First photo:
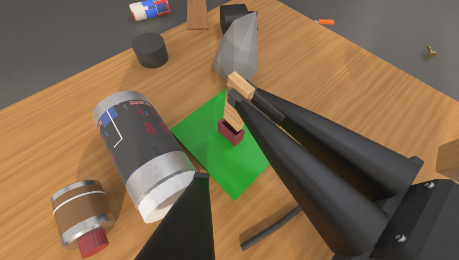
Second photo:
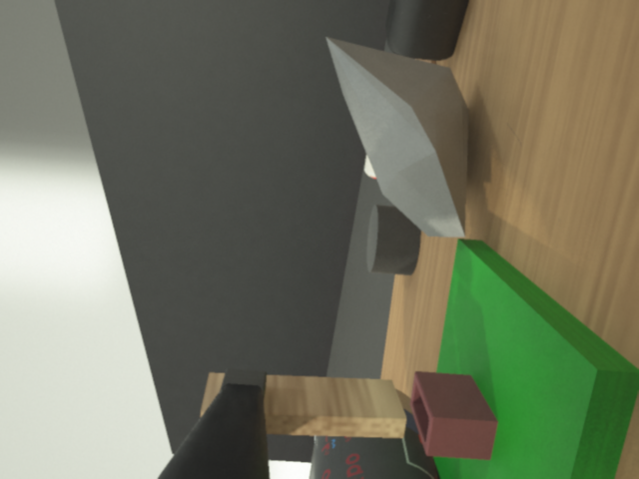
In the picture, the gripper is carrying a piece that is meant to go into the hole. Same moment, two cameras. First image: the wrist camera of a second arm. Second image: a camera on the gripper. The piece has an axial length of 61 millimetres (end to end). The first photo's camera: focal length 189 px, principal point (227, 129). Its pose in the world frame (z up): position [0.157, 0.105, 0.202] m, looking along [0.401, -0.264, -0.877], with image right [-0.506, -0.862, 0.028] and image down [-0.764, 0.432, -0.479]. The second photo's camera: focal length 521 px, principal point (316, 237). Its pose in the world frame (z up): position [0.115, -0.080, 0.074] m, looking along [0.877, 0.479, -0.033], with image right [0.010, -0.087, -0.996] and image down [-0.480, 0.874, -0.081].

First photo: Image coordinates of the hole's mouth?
(231, 126)

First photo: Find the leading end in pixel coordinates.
(232, 122)

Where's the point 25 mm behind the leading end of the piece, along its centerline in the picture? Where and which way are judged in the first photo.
(235, 109)

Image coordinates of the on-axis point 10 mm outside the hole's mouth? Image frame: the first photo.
(231, 121)

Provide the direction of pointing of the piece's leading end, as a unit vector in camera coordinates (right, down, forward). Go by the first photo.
[-0.08, 0.44, 0.90]

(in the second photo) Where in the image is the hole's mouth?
(419, 410)

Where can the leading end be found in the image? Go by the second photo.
(397, 407)

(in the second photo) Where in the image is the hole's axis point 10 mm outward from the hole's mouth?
(389, 408)

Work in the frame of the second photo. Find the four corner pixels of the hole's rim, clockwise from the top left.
(415, 381), (429, 419), (425, 442), (412, 402)

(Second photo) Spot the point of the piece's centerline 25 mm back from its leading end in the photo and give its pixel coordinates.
(320, 404)

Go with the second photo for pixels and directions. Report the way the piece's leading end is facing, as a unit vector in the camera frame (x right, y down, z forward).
[0.99, 0.06, 0.10]

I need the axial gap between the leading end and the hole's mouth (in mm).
7.8

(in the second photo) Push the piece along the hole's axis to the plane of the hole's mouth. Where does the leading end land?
(421, 409)

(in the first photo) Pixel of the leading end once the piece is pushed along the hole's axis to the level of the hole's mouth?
(232, 126)

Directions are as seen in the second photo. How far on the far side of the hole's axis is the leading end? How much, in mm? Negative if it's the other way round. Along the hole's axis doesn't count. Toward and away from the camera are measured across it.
-1.4

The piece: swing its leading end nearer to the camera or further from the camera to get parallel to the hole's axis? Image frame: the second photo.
Nearer

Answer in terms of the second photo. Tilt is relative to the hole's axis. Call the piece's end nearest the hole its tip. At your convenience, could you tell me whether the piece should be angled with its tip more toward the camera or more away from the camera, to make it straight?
Toward

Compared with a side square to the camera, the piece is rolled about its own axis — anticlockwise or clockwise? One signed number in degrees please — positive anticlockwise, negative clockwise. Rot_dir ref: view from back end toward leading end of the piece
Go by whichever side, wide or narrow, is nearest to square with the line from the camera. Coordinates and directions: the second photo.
-34

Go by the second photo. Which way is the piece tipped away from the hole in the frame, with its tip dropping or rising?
rising

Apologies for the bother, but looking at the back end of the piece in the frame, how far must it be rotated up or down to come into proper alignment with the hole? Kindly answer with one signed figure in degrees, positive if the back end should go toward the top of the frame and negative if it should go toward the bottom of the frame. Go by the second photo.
+2°

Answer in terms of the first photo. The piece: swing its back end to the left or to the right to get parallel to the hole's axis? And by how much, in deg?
3 degrees left

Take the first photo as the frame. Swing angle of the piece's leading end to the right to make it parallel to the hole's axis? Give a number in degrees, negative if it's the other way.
+3

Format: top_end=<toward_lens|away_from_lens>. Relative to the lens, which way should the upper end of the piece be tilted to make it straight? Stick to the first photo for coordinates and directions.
top_end=away_from_lens
